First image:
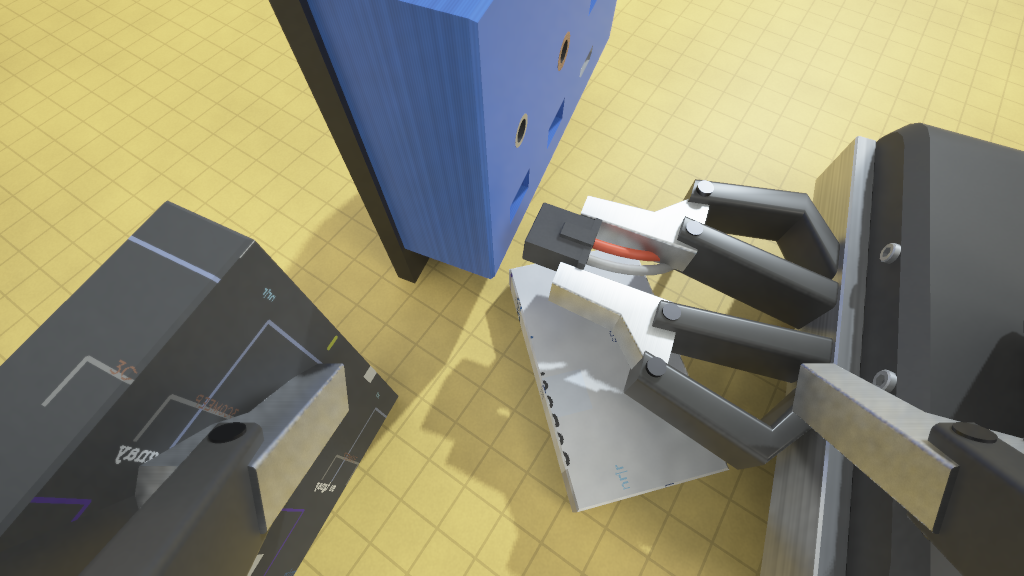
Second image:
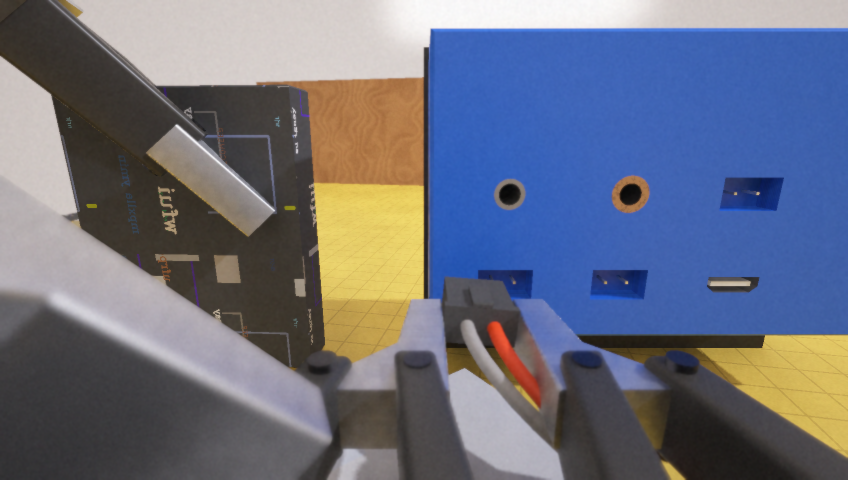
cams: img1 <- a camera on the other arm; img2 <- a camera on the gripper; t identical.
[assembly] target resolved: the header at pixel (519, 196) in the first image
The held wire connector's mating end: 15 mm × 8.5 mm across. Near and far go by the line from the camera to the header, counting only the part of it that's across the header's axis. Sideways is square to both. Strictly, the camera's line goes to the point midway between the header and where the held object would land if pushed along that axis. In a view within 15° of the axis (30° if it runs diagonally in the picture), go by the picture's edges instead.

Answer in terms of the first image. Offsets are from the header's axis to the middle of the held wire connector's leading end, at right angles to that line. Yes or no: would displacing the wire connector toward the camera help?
No
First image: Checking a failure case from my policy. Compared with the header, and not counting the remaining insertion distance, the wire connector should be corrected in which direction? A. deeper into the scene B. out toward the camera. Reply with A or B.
A
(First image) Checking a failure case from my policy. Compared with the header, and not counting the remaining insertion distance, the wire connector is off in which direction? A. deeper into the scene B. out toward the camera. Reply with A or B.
B
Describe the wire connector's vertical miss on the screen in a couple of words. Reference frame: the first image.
Too far down
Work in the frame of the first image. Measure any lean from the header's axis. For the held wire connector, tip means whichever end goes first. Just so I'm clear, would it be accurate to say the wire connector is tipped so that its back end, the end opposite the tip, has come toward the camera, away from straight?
No
